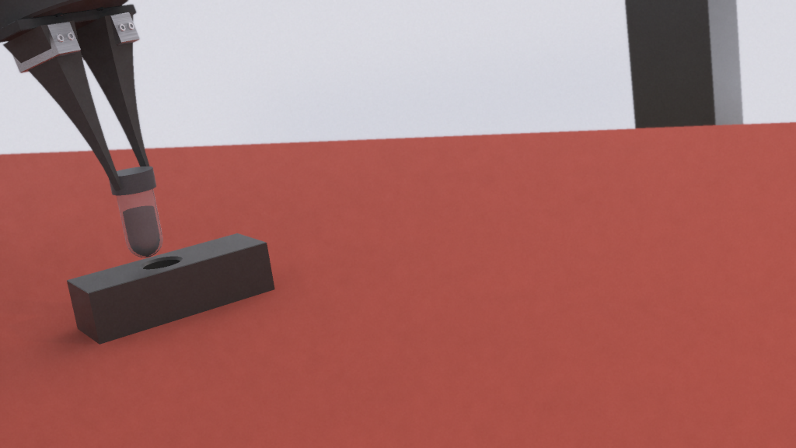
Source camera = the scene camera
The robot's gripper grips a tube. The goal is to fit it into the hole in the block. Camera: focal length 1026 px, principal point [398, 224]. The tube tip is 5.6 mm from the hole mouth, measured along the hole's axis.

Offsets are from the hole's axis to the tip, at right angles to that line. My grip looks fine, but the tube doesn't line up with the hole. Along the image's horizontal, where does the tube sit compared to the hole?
To the left of it.
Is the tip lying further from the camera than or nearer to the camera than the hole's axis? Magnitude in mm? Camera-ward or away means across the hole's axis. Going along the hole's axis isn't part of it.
Can't tell exactly from this view: probably between 6 mm nearer and 5 mm further. I'd look again from closer, or from another side.
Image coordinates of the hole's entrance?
[161, 262]
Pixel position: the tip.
[147, 256]
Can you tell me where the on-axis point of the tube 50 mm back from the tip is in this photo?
[131, 173]
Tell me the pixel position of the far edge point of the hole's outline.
[160, 258]
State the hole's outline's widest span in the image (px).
38 px
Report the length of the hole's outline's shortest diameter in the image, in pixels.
9 px
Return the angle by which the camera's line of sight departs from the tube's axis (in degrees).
77°
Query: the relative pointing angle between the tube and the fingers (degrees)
14°
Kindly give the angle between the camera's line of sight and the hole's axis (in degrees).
76°
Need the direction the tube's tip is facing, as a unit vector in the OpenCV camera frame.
[0.14, 0.96, 0.24]
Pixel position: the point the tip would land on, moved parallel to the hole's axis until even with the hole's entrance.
[149, 265]
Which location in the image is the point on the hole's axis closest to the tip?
[159, 253]
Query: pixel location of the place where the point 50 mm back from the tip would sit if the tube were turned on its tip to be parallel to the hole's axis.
[131, 173]
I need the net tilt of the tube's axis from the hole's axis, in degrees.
0°
